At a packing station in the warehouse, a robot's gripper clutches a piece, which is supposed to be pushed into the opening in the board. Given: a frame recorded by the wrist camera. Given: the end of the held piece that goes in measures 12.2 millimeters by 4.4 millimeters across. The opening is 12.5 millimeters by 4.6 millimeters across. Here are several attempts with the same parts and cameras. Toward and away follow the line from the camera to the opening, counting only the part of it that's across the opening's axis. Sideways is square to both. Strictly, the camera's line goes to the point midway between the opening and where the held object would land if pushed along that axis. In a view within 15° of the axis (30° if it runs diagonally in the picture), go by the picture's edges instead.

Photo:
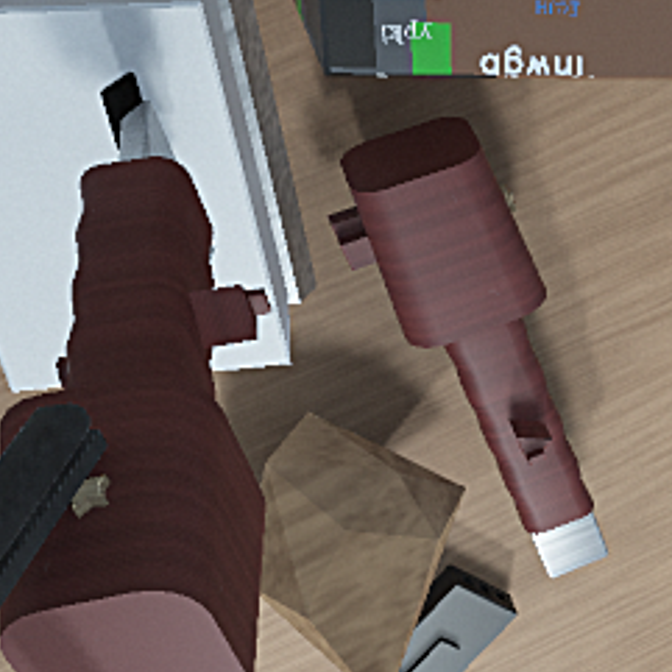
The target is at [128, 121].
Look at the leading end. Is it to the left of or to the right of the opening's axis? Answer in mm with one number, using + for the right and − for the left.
2.8
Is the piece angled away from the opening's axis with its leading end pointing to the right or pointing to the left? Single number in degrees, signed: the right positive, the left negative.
-3
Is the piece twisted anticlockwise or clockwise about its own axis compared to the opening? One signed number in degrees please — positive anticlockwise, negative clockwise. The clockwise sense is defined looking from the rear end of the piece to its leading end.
6
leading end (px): [150, 143]

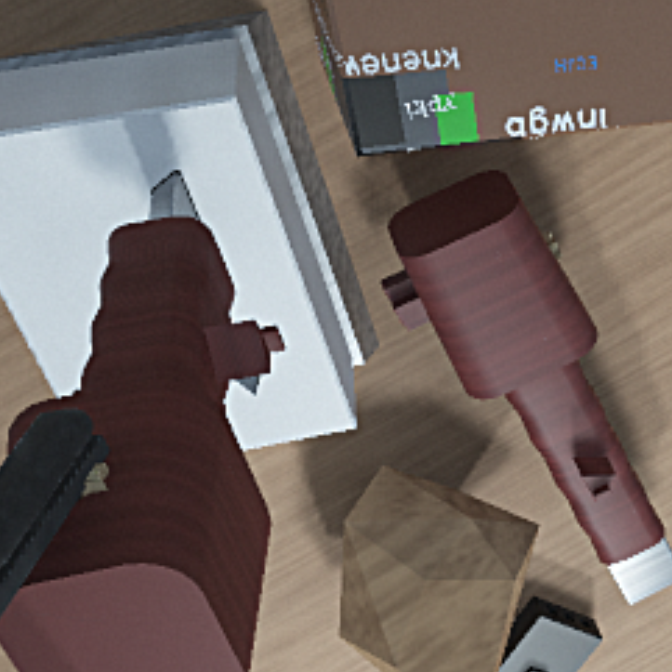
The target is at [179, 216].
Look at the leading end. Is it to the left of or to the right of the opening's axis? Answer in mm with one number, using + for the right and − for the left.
0.0
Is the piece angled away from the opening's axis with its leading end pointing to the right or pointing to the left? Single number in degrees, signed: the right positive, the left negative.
0
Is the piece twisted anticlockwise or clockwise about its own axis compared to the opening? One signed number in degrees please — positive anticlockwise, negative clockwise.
0
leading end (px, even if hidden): [179, 216]

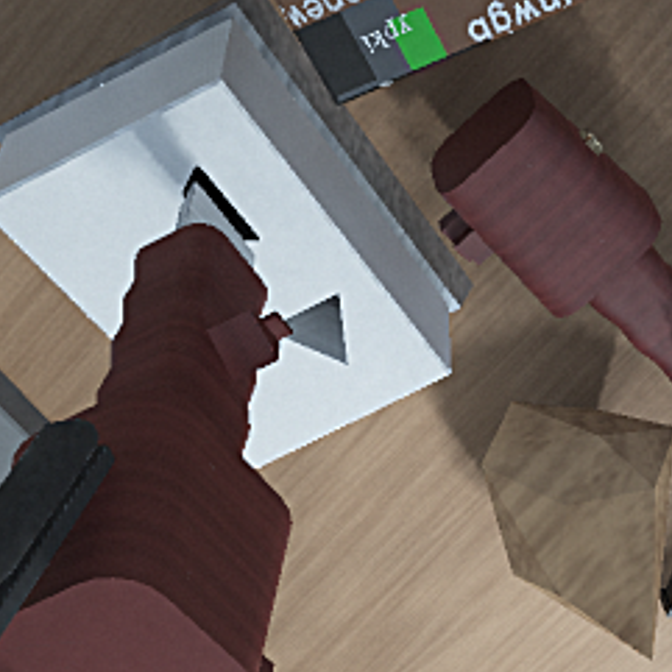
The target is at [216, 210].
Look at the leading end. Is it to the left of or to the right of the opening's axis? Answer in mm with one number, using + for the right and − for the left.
0.0
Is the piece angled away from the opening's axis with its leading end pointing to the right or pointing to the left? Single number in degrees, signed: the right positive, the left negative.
0
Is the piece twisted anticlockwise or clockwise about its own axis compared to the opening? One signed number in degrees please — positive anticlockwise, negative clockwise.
-1
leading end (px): [213, 226]

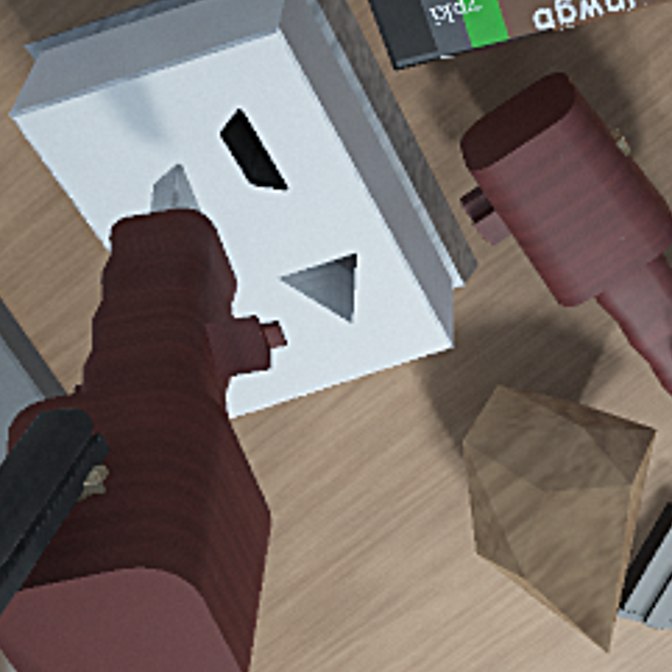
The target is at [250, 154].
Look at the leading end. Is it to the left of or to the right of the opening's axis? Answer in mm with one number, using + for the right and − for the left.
-6.4
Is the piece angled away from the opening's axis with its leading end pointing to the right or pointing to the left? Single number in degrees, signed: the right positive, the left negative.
-3
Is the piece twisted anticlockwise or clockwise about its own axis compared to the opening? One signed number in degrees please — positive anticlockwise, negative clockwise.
-11
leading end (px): [182, 207]

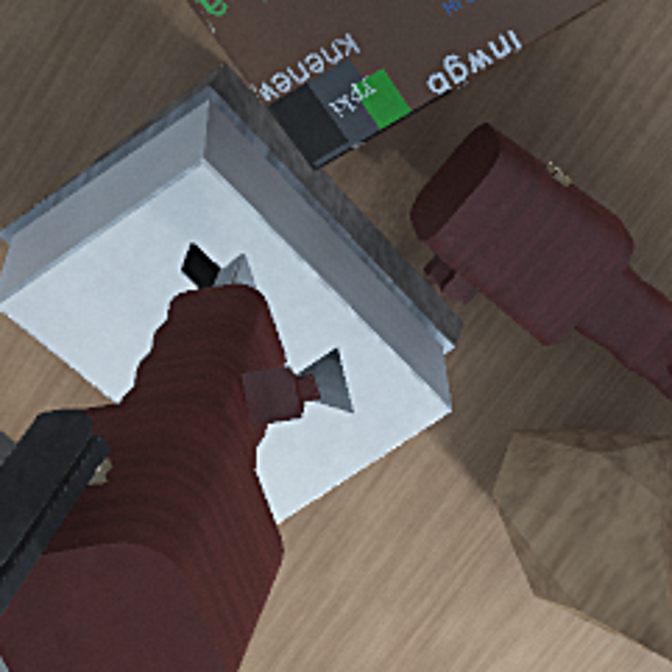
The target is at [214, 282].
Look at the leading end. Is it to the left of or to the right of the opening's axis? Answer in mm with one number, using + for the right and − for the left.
3.9
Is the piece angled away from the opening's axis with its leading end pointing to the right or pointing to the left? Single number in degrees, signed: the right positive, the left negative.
7
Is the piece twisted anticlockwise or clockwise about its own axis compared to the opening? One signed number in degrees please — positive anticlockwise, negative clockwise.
-25
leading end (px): [243, 296]

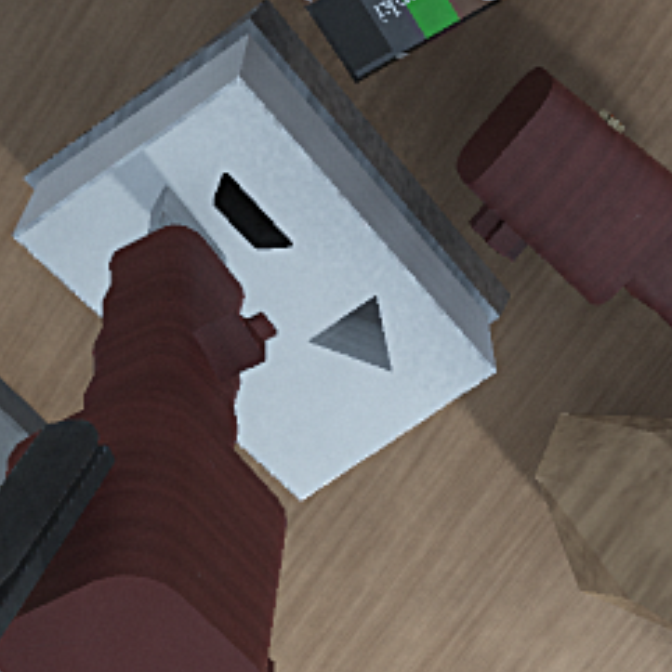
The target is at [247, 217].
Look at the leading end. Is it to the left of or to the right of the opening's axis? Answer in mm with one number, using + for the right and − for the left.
-7.1
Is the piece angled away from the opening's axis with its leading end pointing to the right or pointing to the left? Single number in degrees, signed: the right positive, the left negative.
-3
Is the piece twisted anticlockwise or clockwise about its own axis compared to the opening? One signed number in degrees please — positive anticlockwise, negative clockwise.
-8
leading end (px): [184, 228]

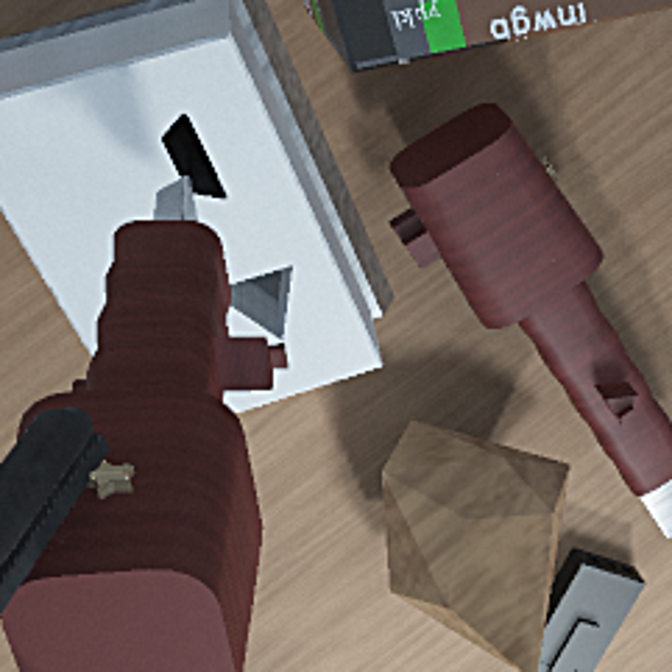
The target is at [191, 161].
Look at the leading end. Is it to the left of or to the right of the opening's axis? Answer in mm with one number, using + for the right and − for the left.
-1.3
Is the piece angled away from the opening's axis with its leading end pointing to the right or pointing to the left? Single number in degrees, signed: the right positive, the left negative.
3
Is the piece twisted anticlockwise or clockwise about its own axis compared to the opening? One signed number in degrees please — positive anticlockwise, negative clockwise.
-16
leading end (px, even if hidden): [180, 218]
